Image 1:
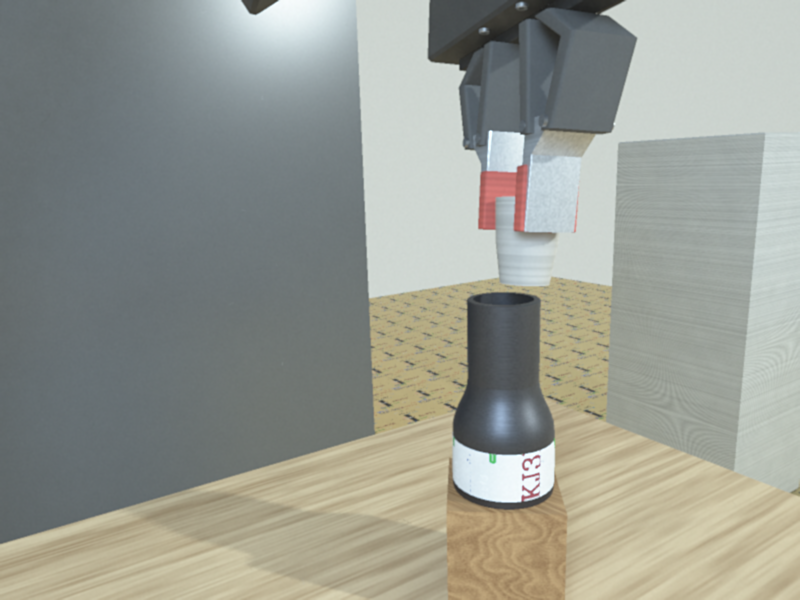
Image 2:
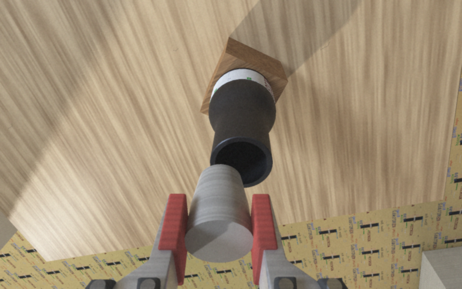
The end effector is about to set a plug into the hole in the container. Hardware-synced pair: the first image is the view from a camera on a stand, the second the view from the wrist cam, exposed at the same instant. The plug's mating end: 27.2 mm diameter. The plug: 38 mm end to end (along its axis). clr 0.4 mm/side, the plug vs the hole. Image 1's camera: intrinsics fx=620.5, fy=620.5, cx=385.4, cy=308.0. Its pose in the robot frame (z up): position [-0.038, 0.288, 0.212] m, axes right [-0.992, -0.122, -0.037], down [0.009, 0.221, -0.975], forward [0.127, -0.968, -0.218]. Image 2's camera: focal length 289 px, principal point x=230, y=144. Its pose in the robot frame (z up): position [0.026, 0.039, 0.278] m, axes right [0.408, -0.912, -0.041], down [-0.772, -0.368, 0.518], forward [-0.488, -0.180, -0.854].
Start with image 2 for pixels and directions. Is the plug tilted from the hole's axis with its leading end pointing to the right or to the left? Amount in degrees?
Left, 4°
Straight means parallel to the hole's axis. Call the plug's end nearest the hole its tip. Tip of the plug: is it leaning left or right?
Left.
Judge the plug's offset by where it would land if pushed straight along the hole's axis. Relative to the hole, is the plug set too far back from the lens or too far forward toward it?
Too far back from the lens, 5.2 mm.
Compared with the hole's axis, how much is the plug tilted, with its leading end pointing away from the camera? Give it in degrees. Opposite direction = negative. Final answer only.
-5
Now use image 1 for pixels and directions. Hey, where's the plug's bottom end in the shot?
x=524, y=283
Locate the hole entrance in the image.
x=503, y=298
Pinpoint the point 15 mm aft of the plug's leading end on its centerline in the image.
x=526, y=249
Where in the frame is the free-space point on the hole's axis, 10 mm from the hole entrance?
x=503, y=277
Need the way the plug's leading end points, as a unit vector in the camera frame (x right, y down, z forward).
[-0.02, 0.99, 0.14]
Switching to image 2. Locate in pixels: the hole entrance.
x=241, y=164
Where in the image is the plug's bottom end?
x=220, y=180
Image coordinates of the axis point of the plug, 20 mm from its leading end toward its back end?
x=219, y=210
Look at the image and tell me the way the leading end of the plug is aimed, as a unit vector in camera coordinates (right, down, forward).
[-0.02, -0.59, 0.81]
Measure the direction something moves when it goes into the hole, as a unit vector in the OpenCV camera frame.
[0.04, -0.52, 0.85]
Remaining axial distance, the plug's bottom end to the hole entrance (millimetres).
8.5 mm
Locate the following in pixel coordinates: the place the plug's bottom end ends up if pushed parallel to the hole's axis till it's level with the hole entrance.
x=221, y=170
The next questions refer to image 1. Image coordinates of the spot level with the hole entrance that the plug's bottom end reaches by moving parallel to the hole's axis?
x=523, y=302
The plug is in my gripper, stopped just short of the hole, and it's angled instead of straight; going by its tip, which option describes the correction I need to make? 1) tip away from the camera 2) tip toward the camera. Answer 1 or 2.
1
